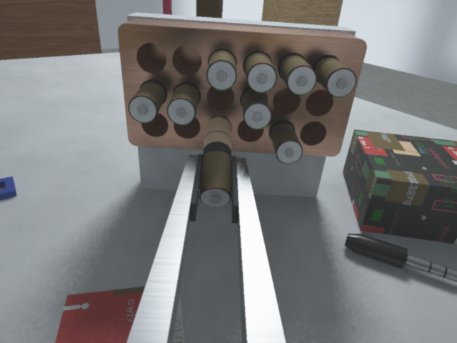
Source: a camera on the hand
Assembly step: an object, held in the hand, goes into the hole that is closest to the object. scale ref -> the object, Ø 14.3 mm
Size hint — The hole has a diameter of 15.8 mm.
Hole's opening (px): (218, 128)
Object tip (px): (218, 127)
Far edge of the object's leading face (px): (217, 137)
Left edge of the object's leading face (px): (205, 126)
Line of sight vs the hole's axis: 23 degrees
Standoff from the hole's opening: 14 mm
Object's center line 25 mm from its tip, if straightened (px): (217, 147)
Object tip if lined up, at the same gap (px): (218, 137)
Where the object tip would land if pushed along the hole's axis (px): (218, 118)

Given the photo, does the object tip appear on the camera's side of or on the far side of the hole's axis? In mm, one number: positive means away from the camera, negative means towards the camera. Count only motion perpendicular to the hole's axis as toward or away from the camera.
-6

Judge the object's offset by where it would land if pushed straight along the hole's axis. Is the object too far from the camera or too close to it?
Too close to the camera, by 6 mm.

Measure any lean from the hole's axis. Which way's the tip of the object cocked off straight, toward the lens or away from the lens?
Toward

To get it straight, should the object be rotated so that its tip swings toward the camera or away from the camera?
Away from the camera
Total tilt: 16 degrees
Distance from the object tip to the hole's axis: 6 mm
